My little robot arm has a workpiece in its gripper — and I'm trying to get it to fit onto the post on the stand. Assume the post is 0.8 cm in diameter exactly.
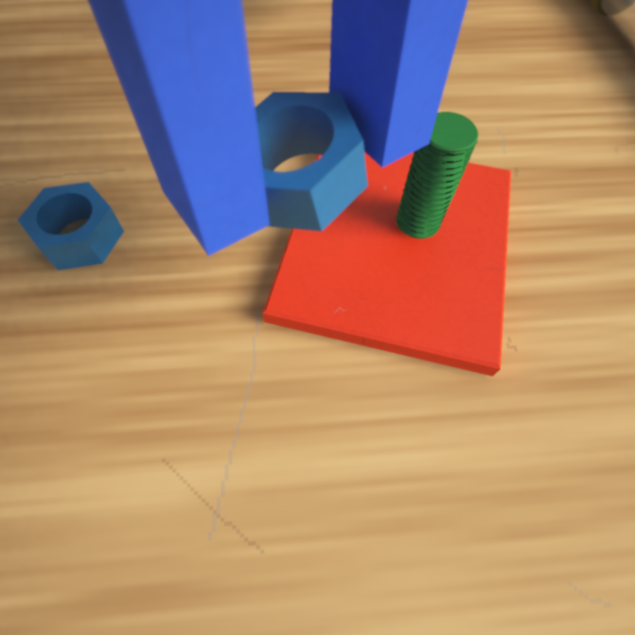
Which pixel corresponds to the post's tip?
(450, 129)
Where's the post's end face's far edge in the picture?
(452, 111)
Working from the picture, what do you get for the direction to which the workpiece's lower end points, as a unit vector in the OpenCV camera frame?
[0.18, 0.43, 0.88]
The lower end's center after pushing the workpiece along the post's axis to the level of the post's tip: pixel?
(303, 205)
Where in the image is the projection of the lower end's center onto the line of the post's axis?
(458, 105)
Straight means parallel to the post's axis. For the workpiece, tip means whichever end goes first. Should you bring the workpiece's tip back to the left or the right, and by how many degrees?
The left, 11°
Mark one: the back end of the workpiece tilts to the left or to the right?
left
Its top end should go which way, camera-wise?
Away from the camera.
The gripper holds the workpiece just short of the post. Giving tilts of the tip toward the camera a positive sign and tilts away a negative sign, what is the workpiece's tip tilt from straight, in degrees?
-5°
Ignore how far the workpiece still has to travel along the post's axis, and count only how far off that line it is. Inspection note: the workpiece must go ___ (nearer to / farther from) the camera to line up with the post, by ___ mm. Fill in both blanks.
Farther from, 17.8 mm
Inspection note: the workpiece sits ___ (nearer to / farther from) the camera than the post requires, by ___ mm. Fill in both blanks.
Nearer to, 17.8 mm
